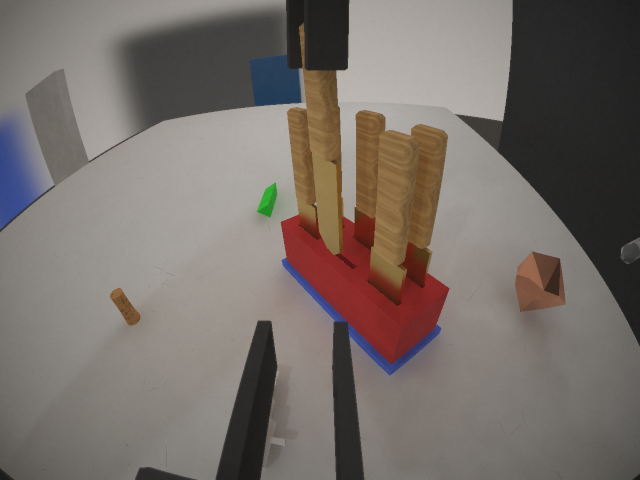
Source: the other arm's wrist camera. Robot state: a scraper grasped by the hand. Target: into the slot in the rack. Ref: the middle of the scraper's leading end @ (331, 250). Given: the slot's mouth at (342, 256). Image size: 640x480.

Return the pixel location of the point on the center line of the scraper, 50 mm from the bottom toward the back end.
(326, 177)

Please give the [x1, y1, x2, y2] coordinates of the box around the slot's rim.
[328, 246, 357, 268]

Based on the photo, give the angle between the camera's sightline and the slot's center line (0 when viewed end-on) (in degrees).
50 degrees

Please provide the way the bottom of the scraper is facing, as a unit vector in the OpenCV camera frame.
[0.06, 0.74, 0.66]

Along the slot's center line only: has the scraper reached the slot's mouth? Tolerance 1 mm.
No

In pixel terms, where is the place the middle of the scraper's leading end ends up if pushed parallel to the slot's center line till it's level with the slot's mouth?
(331, 263)

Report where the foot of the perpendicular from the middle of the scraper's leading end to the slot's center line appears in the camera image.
(342, 244)

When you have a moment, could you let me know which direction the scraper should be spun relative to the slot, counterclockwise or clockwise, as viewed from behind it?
Counterclockwise

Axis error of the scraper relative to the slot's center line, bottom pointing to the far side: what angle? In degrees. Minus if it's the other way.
4

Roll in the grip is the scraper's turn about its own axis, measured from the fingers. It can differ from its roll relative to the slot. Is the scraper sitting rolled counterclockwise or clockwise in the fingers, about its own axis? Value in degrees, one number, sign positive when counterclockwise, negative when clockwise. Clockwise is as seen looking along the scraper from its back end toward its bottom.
5

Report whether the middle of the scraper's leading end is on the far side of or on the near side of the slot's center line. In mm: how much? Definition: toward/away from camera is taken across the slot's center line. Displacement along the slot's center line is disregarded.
Near side, 6.0 mm

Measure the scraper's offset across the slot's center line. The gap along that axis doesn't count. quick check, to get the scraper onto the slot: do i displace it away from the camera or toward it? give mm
away from the camera, 6.0 mm
